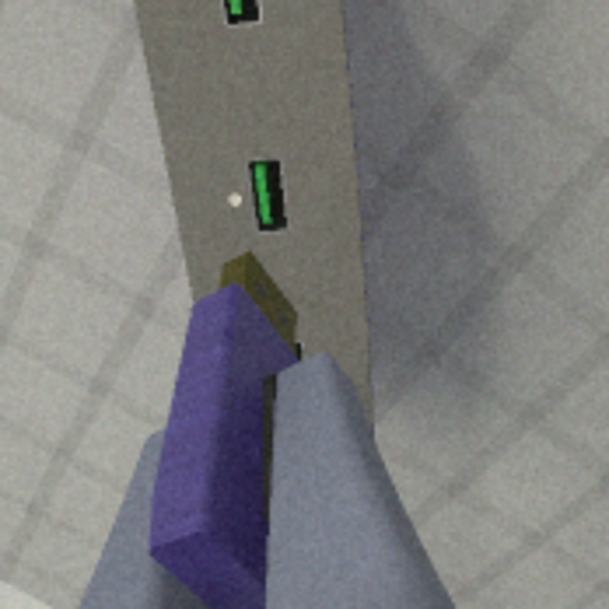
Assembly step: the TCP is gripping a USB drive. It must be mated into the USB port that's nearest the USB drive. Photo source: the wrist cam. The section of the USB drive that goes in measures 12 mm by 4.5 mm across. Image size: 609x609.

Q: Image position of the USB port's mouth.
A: [268, 196]
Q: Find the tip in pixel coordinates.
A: [260, 288]
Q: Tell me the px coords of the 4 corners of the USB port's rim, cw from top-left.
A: [248, 161], [278, 158], [287, 229], [258, 231]
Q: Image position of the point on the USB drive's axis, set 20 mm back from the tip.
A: [249, 385]
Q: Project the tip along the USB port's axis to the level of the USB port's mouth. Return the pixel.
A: [267, 220]
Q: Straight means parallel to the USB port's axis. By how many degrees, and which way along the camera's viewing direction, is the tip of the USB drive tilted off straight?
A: 6° toward the camera
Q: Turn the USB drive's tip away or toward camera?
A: away
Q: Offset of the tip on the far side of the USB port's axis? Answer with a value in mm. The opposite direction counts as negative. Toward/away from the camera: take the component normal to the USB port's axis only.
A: 4.2
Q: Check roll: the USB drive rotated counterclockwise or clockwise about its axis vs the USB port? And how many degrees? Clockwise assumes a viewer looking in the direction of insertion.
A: 25° counterclockwise
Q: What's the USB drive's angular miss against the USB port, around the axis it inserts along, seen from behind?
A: 25 degrees counterclockwise
